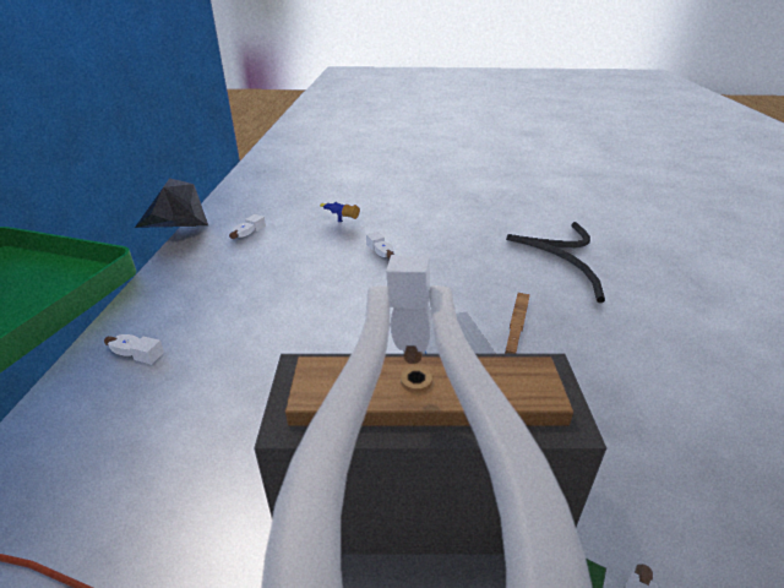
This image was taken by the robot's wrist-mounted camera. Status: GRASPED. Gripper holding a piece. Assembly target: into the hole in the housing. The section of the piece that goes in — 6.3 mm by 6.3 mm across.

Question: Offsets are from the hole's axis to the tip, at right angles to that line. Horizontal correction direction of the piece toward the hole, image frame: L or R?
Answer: R

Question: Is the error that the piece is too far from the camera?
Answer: No

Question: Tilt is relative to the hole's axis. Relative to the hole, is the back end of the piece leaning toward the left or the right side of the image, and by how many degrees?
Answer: Toward the left side, 4 degrees

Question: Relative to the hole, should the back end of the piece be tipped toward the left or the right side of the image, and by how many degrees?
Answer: Toward the right side, 4 degrees

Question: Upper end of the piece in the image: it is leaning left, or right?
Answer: left
